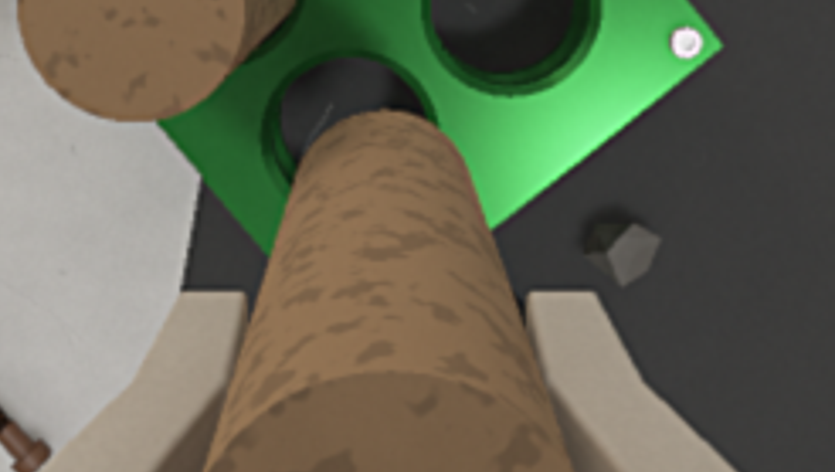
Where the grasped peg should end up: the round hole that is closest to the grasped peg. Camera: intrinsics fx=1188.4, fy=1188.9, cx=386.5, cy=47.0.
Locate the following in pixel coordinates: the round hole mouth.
x=350, y=138
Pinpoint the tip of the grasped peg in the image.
x=383, y=200
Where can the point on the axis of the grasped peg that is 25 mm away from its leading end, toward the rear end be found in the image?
x=384, y=241
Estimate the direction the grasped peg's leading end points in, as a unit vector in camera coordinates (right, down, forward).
[-0.01, -0.11, 0.99]
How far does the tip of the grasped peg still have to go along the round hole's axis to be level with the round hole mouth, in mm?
Unclear when looking along the axis: about 24 to 49 mm. A side view would help.
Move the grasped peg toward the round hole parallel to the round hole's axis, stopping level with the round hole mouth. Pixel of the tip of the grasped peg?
x=384, y=149
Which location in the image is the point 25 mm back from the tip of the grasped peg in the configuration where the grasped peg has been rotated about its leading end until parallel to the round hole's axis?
x=383, y=241
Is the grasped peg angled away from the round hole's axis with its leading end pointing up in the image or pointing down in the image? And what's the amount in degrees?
0°
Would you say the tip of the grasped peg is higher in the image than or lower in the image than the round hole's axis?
lower
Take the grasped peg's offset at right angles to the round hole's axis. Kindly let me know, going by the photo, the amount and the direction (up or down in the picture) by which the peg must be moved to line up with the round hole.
Up, 2 mm
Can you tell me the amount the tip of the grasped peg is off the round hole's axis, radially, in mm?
7
